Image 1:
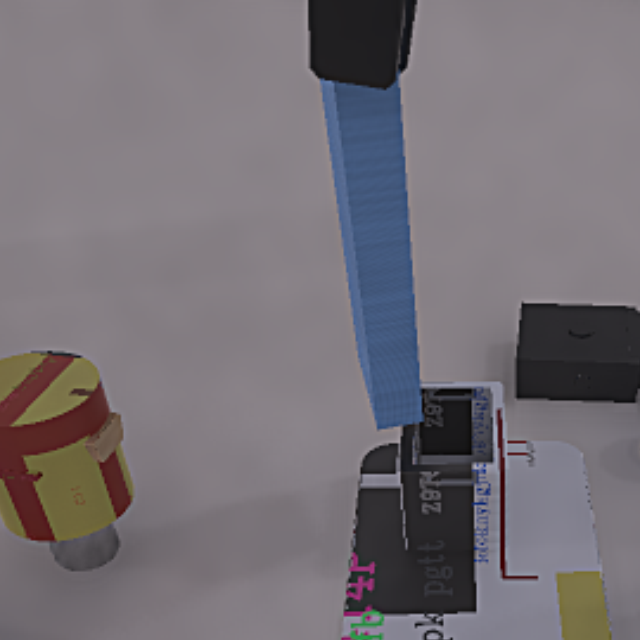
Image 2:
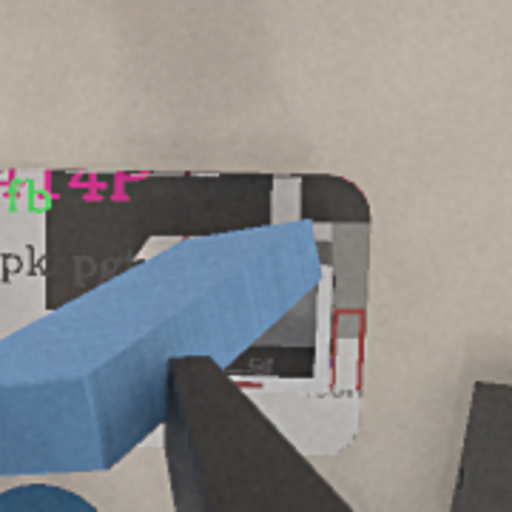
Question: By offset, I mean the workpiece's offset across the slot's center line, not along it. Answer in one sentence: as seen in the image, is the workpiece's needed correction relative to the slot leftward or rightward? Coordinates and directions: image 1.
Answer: Its needed correction is rightward.

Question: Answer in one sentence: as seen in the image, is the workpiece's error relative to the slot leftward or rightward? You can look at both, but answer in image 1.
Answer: Its error is leftward.

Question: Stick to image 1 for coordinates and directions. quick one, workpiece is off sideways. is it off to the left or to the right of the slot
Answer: to the left

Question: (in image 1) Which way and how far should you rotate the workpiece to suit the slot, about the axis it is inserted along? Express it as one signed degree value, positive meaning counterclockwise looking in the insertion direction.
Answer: -13°

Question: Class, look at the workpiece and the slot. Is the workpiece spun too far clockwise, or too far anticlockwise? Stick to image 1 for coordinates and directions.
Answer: anticlockwise

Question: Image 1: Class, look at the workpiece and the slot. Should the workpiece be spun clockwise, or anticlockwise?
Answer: clockwise

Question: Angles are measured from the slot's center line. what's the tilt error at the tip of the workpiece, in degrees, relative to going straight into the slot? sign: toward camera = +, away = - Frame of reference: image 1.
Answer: -14°

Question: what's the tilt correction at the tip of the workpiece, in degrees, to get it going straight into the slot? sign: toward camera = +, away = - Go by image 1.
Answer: +14°

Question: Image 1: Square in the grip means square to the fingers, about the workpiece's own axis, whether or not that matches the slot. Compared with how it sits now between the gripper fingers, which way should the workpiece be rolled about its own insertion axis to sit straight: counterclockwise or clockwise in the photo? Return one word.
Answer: clockwise

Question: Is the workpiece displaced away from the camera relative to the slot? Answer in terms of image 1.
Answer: Yes

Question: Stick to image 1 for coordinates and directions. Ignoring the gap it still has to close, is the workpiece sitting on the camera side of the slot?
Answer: No

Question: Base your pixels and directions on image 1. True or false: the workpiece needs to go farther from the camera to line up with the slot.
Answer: False
